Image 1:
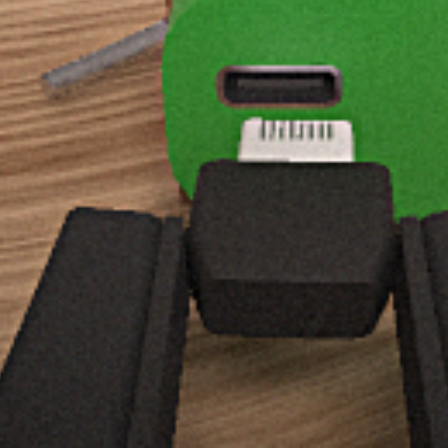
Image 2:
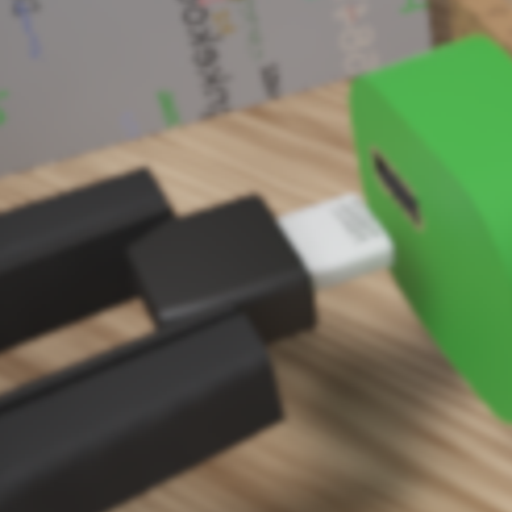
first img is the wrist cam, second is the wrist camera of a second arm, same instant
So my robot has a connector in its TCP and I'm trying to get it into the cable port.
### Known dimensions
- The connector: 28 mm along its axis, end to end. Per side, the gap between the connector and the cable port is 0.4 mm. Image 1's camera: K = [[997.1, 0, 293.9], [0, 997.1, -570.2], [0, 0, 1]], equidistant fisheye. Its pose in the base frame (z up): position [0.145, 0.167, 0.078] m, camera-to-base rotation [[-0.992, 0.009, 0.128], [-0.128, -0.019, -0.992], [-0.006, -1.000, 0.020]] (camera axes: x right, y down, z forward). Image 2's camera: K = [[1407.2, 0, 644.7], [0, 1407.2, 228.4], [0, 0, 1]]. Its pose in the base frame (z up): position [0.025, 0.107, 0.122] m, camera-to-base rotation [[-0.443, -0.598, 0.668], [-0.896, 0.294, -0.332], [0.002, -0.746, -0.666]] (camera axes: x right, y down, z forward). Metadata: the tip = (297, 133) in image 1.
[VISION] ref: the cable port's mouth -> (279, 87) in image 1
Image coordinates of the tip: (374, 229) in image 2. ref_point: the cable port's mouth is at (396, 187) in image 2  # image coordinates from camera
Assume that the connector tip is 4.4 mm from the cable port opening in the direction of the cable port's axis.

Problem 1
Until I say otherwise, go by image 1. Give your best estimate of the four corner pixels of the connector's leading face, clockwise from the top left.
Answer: (242, 117), (352, 119), (351, 148), (242, 146)
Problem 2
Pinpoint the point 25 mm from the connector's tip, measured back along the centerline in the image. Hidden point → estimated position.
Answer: (289, 287)
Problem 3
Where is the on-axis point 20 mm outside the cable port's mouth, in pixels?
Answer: (277, 205)
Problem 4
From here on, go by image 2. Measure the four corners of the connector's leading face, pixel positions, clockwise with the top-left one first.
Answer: (354, 190), (392, 243), (394, 268), (356, 215)
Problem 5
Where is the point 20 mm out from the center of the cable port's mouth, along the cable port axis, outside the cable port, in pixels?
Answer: (244, 247)
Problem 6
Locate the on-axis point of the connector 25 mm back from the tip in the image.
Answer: (174, 296)
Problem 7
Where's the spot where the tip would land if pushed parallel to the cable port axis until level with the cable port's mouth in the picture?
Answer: (406, 216)
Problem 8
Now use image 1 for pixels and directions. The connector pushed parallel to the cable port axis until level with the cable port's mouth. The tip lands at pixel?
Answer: (296, 110)
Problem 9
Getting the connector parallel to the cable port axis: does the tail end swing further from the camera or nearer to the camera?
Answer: further
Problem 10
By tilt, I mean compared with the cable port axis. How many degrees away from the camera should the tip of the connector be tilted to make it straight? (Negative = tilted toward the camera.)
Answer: -3°
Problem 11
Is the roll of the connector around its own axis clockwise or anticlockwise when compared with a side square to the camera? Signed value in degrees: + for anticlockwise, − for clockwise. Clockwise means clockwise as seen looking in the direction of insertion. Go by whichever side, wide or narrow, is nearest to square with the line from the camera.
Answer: +2
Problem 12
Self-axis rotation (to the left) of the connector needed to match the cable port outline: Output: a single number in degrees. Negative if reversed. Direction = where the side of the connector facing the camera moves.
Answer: 0
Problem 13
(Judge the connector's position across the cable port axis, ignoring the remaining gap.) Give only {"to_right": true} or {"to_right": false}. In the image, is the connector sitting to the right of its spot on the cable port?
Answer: {"to_right": true}
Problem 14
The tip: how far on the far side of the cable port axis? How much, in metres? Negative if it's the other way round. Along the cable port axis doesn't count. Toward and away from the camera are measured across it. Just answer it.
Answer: +0.0034
